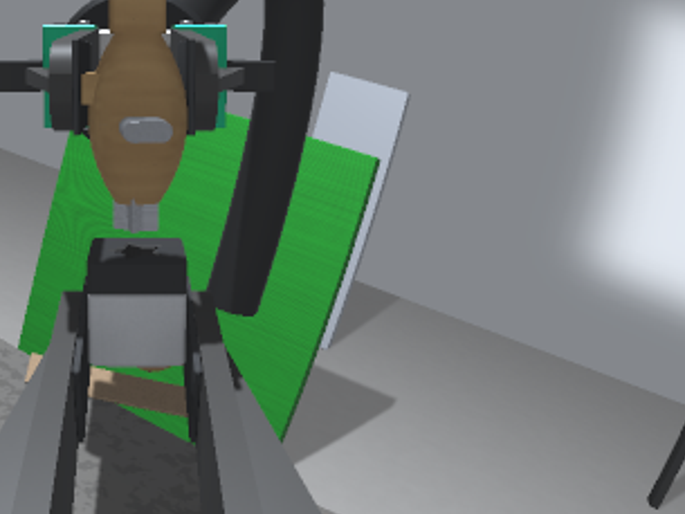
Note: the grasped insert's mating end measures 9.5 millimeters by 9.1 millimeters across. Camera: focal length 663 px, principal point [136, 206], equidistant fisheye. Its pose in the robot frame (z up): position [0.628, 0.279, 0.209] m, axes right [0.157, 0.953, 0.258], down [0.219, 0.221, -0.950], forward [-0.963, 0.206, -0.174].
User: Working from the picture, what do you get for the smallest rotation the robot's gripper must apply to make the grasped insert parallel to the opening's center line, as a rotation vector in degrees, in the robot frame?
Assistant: [0, 0, 0]

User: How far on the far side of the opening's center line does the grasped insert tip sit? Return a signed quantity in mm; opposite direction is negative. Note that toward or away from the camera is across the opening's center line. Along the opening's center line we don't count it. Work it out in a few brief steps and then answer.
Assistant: Tip at [137, 227], opening at [137, 250]
Gap along the axis ≈ 6.9 mm
Pushed straight in, it lands at [137, 259]
Its miss has a component of 9.1 px toward the camera
Scale that way ≈ 1.35 px/mm
Offset = 9.1 / 1.35 = 6.7 mm
Final answer: -6.7

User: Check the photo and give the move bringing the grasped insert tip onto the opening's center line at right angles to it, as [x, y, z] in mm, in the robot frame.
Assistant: [-6.7, 1.0, 0.3]

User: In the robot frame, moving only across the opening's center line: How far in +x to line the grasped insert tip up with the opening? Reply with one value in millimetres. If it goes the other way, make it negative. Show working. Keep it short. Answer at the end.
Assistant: Move right ≈ -0.1 mm, along [0.16, 0.95, 0.26]
Move away from the camera ≈ 6.8 mm, along [-0.99, 0.15, 0.04]
x: -0.1 × 0.16 + 6.8 × -0.99 = -6.7 mm
Final answer: -6.7
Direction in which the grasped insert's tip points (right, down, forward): [0.00, 0.98, 0.22]
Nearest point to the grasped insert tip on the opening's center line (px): [137, 220]
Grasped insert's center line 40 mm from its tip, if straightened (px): [137, 34]
